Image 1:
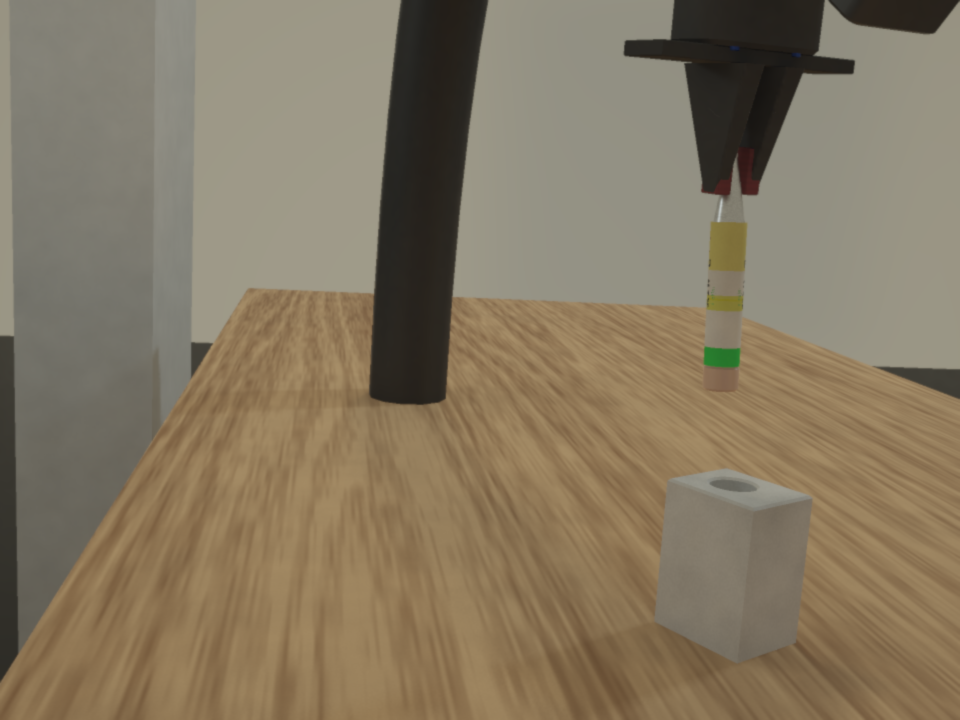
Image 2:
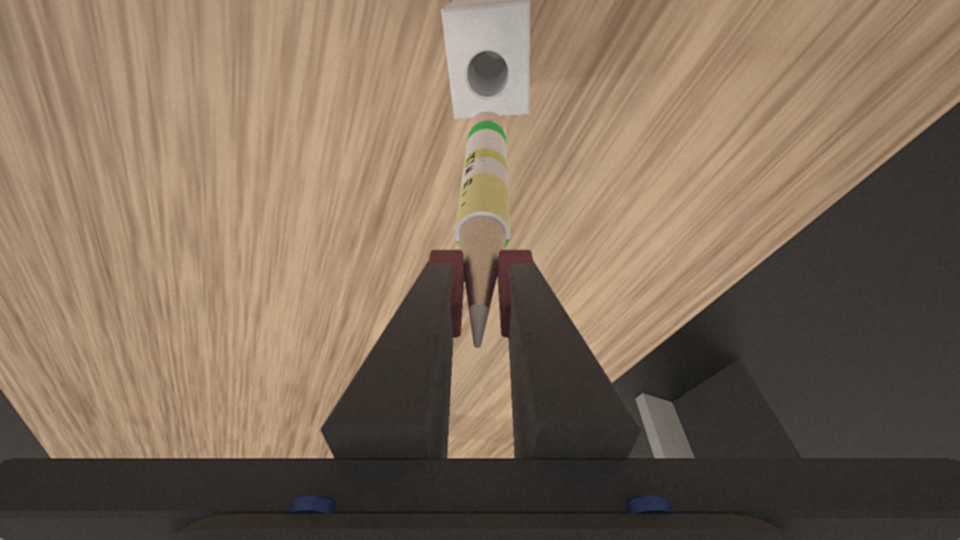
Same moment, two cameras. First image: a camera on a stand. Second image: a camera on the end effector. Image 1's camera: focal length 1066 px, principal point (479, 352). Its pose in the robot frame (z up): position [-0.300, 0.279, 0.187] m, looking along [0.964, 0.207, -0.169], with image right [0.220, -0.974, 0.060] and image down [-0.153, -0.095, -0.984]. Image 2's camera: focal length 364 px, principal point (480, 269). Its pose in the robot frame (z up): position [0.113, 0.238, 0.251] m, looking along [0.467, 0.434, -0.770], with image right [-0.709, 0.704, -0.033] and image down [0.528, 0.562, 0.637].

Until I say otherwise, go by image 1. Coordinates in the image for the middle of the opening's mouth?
(733, 484)
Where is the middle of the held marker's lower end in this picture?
(720, 389)
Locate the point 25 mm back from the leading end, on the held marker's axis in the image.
(723, 330)
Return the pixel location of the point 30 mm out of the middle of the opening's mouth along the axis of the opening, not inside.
(740, 413)
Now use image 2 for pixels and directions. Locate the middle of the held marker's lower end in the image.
(487, 129)
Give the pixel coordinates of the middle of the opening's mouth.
(487, 75)
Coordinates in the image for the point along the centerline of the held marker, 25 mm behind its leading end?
(486, 157)
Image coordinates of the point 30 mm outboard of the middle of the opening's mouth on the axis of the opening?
(486, 92)
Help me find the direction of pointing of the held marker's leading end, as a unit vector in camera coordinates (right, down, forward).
[0.03, -0.68, 0.73]
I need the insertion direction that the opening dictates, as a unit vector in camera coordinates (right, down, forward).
[0.03, -0.64, 0.77]
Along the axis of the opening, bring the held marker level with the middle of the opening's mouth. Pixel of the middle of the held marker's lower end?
(488, 102)
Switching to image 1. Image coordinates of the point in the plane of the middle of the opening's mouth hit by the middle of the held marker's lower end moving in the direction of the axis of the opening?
(711, 476)
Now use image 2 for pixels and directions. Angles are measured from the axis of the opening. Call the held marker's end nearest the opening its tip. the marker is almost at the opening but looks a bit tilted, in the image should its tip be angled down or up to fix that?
its tip should be angled down.
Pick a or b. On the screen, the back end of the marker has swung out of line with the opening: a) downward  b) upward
a
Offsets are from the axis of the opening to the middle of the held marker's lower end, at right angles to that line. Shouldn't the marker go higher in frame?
Yes
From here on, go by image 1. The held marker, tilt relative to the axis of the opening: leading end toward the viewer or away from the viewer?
toward
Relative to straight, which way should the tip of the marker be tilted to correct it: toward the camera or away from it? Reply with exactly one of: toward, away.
away
